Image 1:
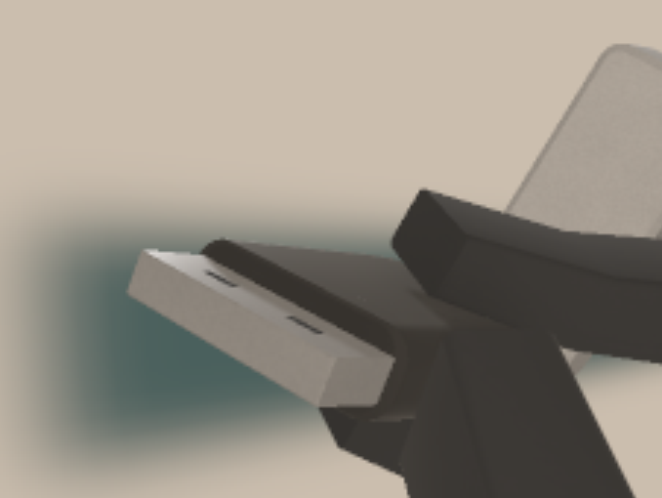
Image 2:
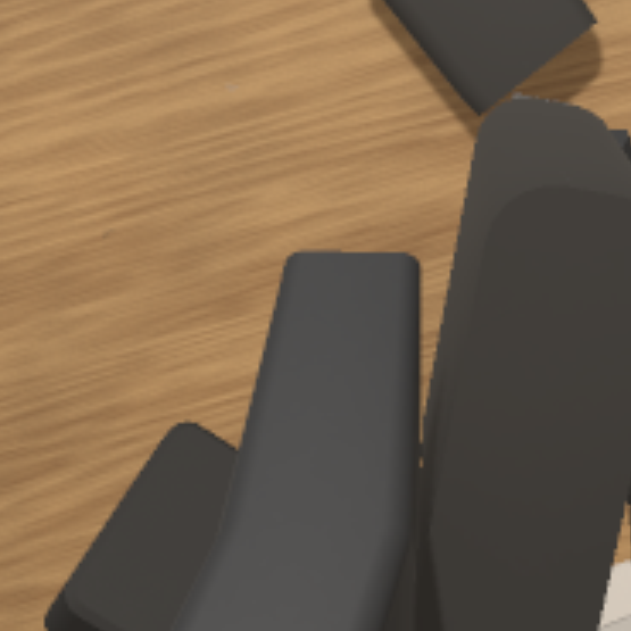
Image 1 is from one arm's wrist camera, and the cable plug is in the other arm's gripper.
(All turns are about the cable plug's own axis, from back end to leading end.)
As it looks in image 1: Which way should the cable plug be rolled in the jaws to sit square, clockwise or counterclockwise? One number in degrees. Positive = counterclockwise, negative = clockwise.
-10
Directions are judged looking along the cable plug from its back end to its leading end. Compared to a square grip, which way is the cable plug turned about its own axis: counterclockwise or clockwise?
clockwise
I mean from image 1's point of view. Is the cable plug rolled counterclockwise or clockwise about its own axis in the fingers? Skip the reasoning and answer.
counterclockwise
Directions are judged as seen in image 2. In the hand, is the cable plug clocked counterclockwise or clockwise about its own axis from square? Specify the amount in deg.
clockwise, 10°
